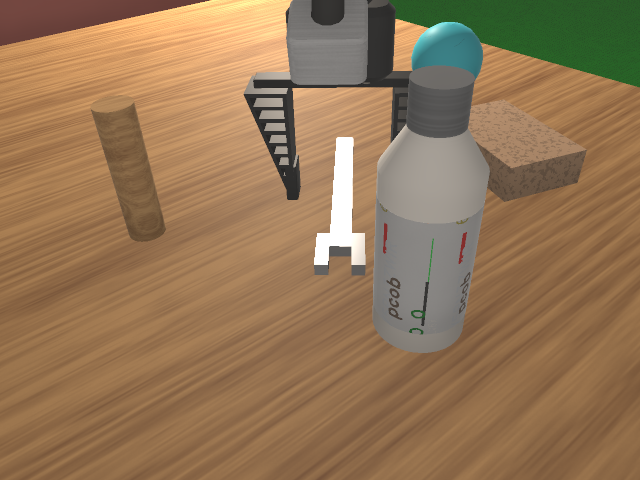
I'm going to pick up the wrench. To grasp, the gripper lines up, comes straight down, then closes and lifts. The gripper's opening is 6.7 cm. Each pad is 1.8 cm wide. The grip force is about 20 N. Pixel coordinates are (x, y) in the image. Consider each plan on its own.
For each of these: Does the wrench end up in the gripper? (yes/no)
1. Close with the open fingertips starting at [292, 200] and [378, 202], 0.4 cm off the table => yes
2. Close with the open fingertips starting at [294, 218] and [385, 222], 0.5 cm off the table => yes
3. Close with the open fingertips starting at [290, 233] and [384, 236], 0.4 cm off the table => yes
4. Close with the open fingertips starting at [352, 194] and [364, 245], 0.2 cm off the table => no
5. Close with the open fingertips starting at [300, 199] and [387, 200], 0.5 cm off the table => yes
